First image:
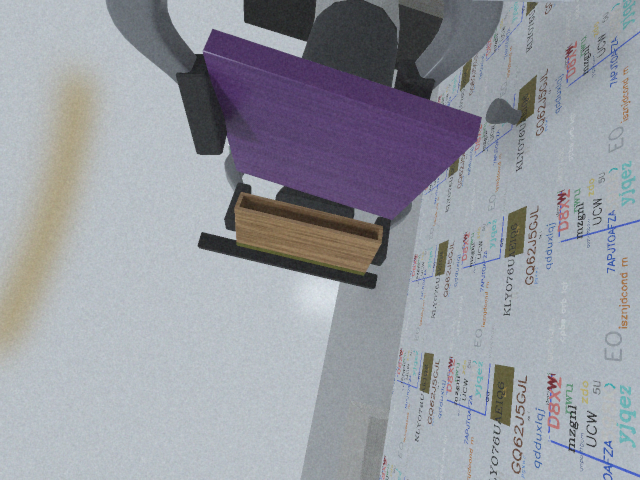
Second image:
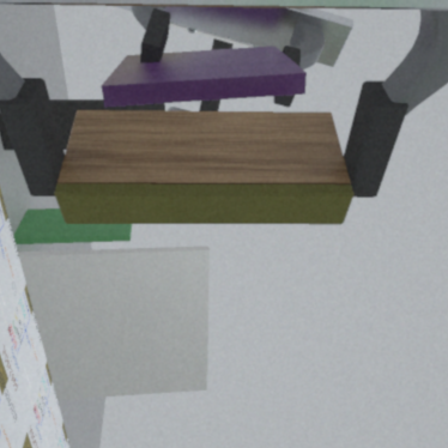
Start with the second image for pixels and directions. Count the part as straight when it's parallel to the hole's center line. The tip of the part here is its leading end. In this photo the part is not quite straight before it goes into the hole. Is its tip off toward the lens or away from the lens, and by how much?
Toward the lens, 21°

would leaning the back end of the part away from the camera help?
no

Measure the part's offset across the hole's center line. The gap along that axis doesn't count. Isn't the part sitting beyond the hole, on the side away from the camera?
Yes
